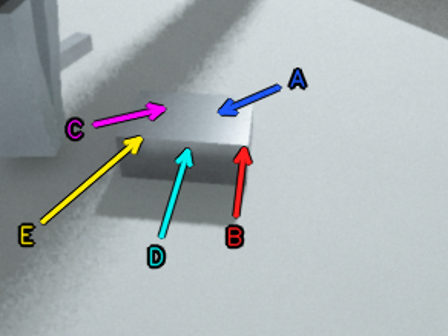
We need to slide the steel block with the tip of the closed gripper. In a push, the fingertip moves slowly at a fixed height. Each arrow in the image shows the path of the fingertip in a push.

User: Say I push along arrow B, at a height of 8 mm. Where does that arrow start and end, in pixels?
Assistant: From (236, 215) to (244, 149)

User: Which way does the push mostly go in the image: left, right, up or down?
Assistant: up

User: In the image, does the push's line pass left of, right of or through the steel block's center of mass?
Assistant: Right of it

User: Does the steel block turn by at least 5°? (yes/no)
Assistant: yes
